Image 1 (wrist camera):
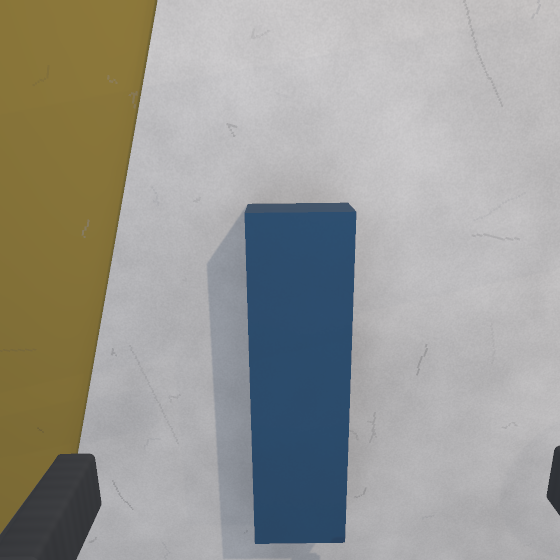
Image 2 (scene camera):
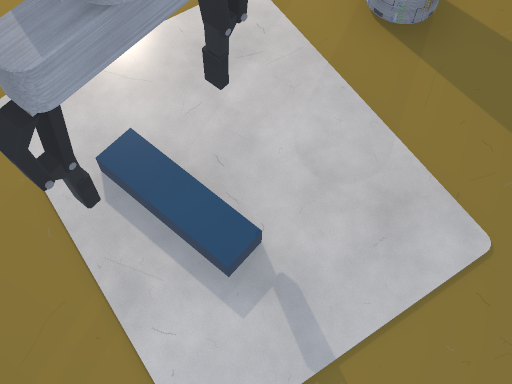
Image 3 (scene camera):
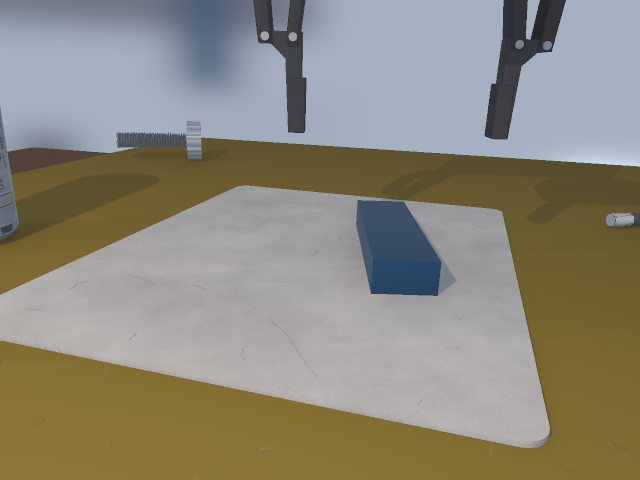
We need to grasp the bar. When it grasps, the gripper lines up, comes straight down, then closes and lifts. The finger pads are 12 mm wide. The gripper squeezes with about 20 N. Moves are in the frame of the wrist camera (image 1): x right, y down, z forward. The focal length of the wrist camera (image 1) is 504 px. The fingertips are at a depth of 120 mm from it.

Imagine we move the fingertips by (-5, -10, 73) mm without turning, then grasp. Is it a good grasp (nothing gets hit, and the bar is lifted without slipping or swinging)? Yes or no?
Yes

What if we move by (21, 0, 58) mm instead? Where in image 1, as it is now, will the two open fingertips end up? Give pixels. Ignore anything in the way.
(217, 414) and (520, 409)

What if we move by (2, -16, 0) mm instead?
(107, 412) and (557, 404)

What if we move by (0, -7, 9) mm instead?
(111, 437) and (530, 430)

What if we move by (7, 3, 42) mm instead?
(166, 437) and (499, 431)

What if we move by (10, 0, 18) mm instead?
(158, 454) and (550, 447)
